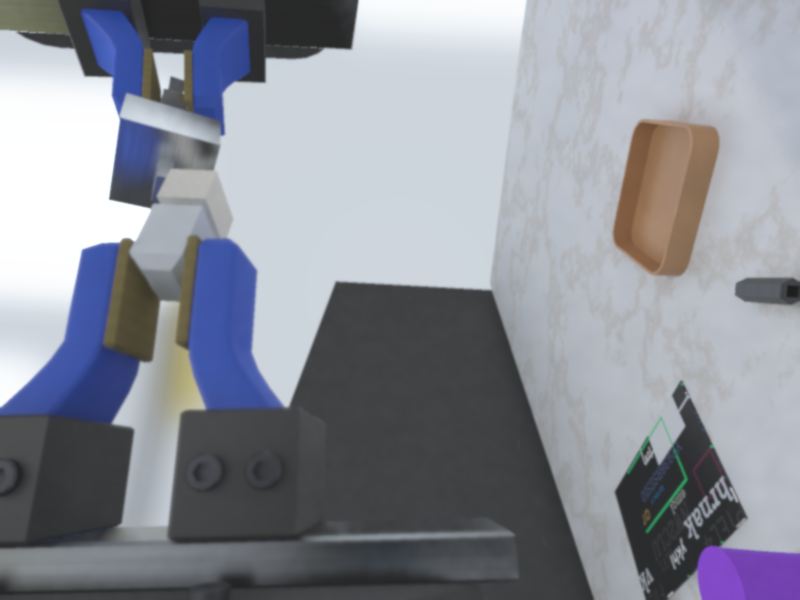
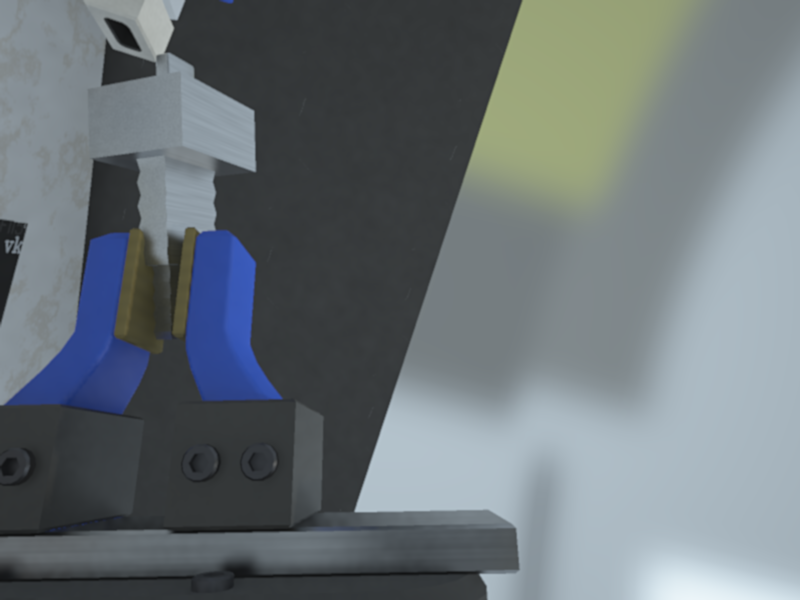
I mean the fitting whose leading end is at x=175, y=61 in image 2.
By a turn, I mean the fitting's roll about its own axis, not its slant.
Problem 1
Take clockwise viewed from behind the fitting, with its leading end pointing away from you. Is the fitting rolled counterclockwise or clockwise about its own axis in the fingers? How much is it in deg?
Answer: counterclockwise, 18°
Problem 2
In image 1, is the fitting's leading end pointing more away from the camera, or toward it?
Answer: toward
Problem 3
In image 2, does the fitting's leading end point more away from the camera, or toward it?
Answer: away
